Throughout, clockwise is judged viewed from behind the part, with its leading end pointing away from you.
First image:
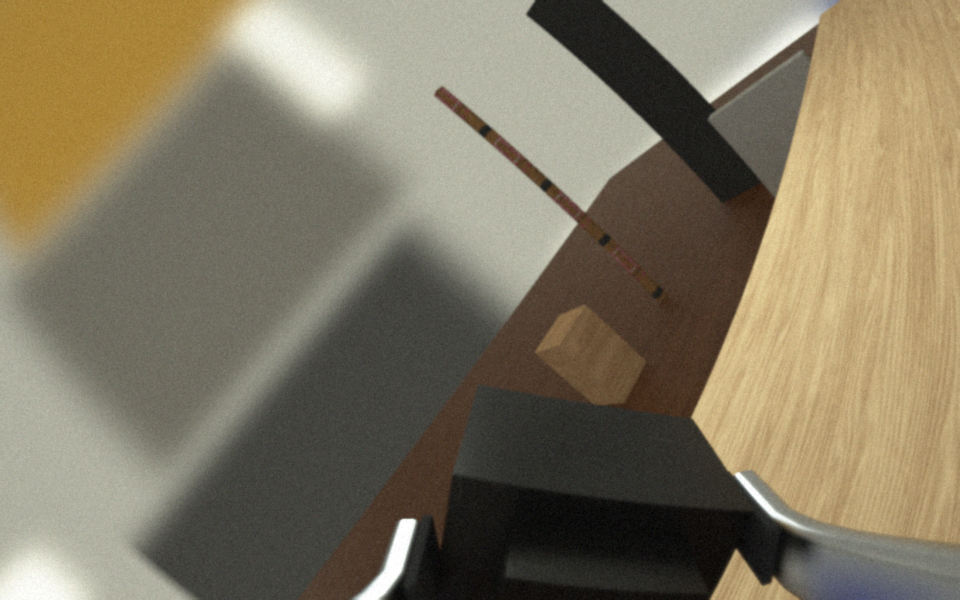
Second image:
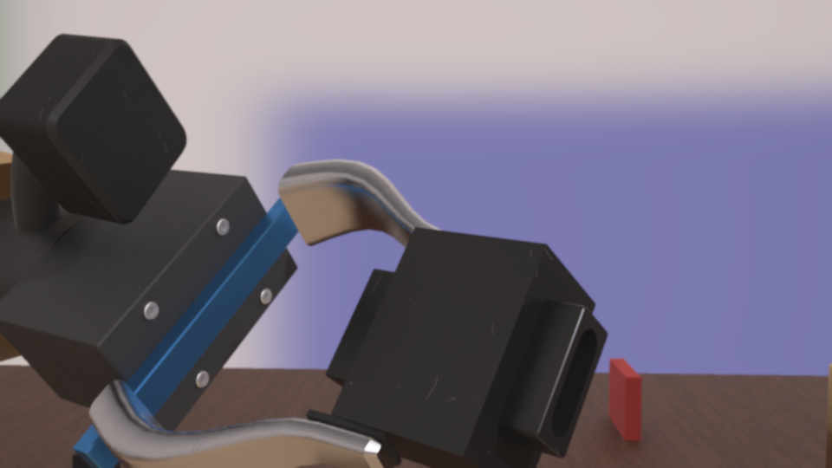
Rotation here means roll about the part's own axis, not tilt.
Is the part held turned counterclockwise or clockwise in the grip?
Clockwise
